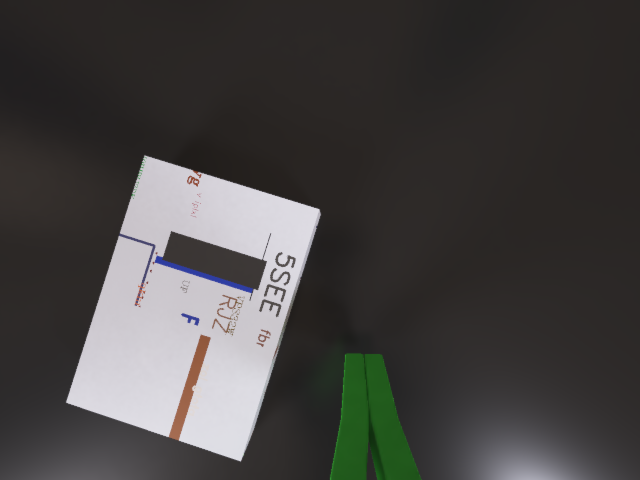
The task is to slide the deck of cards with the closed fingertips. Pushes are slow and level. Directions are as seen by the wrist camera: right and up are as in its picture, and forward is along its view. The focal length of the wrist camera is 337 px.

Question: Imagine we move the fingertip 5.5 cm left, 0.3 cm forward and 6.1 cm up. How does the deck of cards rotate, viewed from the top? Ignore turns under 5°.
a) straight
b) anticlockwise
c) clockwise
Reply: b

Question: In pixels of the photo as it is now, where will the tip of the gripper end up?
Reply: (219, 202)

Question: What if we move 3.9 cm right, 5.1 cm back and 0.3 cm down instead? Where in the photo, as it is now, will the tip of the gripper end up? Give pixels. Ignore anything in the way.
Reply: (565, 464)

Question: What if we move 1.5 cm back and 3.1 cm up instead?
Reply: (368, 286)
